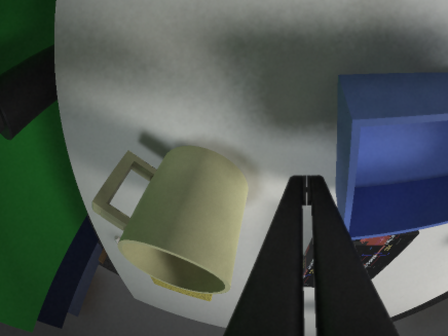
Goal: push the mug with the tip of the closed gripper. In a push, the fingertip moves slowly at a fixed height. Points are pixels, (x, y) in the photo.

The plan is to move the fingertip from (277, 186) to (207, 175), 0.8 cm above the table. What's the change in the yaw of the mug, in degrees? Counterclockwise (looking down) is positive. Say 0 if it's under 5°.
10
